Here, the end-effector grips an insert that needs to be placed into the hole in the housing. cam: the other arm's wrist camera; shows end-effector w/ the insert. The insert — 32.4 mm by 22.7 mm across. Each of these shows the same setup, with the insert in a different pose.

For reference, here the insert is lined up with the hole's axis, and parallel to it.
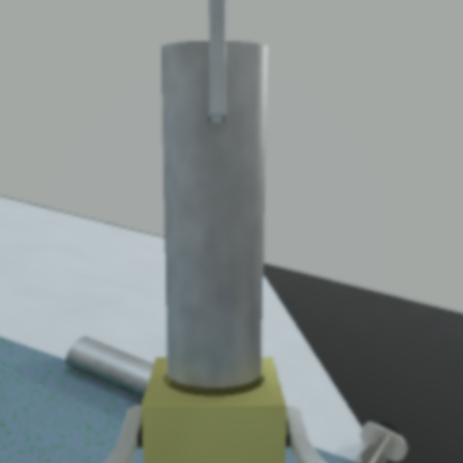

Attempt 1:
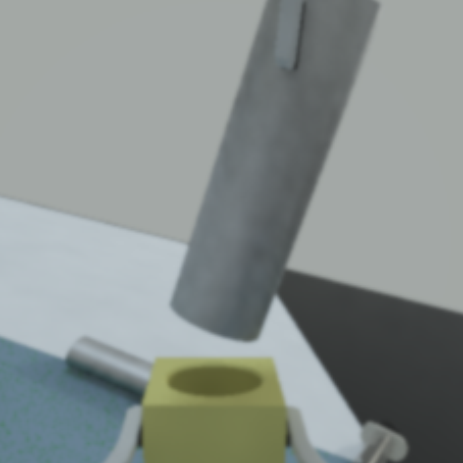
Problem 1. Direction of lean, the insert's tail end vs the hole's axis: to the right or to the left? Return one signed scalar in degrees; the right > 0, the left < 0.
18
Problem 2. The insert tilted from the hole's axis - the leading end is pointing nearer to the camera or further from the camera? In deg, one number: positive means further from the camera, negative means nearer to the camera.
4
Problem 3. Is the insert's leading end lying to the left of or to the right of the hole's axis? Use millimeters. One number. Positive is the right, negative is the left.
0
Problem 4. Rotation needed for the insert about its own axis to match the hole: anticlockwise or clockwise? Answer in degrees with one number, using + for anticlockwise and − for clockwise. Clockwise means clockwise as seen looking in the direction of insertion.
16
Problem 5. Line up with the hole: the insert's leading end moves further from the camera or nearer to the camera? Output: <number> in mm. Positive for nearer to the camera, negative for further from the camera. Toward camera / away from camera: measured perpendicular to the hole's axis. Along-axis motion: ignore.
0

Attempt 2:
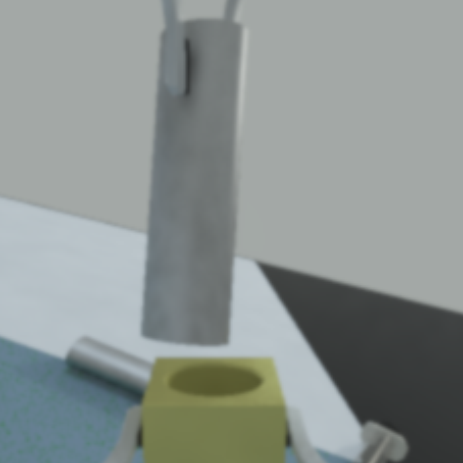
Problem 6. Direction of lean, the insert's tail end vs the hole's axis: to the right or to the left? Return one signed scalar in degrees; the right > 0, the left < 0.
4
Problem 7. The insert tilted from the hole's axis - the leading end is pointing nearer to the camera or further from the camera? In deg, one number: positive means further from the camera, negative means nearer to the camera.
-13
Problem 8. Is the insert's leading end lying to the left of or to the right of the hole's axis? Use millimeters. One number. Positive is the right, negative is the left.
-10
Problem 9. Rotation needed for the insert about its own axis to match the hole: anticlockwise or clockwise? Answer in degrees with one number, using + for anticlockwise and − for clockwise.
28
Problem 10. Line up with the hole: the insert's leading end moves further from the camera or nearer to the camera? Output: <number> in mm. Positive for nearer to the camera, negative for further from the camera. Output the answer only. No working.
1

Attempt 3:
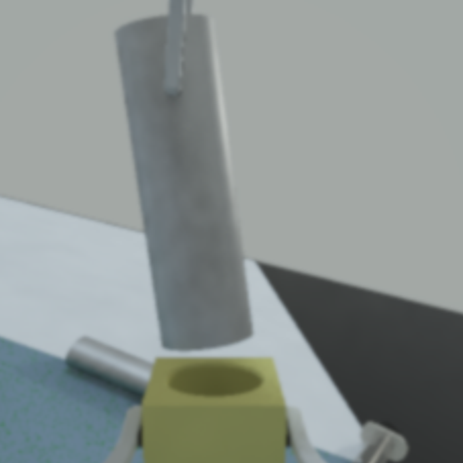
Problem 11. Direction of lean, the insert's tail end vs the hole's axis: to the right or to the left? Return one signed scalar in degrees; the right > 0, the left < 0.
-8
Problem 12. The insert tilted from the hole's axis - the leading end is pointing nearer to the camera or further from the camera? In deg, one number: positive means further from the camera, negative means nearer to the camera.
-5
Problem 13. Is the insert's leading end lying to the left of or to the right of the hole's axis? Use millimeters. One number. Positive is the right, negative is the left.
-2
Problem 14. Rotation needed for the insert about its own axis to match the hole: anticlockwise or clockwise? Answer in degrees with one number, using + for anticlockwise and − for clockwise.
0
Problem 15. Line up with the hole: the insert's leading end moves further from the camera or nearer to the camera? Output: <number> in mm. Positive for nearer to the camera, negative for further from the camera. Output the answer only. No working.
5

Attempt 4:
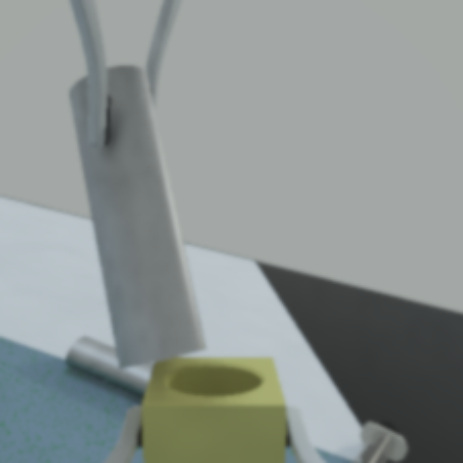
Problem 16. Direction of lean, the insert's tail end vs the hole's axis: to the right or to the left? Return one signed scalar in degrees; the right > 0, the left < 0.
-12
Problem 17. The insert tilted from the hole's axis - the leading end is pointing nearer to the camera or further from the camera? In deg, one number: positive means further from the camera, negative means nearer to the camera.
-23
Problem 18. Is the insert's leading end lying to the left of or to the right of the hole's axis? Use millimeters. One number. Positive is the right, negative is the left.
-18
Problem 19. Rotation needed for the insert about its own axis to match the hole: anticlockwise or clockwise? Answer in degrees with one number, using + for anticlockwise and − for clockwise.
18
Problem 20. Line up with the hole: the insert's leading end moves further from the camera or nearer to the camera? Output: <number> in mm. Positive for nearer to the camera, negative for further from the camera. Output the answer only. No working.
2

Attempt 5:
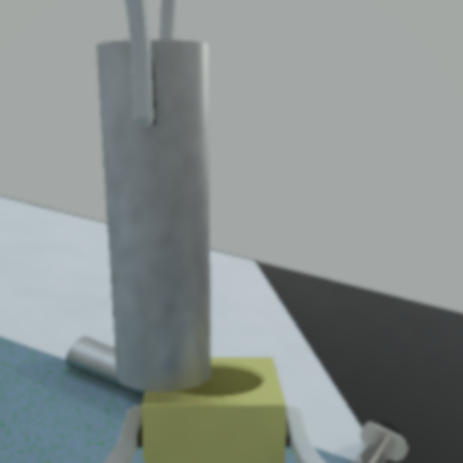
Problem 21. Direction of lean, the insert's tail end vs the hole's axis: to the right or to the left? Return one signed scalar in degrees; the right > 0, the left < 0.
-1
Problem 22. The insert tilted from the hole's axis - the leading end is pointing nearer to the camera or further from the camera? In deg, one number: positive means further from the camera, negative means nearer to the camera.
3
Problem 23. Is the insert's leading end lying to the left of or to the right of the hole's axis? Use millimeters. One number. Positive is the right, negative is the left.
-17
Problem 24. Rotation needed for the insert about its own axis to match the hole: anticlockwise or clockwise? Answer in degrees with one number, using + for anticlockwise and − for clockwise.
2

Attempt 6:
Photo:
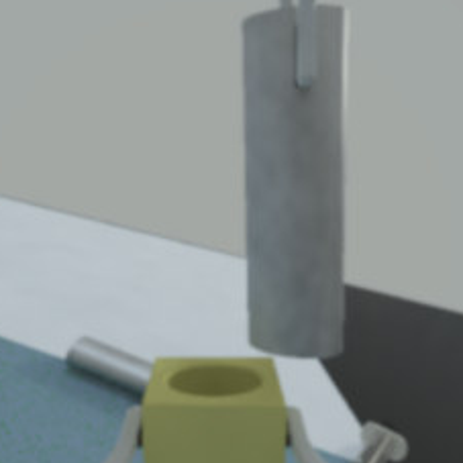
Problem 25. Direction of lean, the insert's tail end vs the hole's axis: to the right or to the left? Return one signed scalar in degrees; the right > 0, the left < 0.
-2
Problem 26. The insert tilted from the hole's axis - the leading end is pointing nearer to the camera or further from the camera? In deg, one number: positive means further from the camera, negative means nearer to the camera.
-1
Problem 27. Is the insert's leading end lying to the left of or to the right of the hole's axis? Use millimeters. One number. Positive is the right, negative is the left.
27
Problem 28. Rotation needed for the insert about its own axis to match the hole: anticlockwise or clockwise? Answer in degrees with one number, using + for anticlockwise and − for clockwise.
24
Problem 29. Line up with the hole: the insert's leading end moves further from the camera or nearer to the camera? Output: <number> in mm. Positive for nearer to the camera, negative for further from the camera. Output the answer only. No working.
3

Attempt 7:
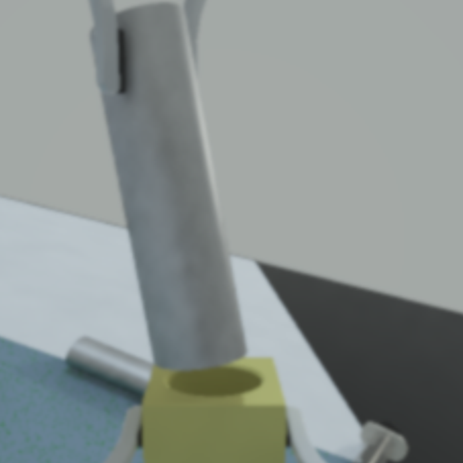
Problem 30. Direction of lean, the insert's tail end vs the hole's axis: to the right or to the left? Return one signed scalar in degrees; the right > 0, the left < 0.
-11
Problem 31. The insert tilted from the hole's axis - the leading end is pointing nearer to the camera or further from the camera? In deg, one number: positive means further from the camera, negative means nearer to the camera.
-8
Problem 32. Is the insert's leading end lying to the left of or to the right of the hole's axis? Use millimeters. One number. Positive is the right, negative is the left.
-5
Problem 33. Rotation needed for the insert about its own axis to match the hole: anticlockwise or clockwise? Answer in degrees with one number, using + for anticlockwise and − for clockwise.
27
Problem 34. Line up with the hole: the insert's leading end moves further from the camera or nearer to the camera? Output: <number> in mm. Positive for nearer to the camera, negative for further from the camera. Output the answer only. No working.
-11
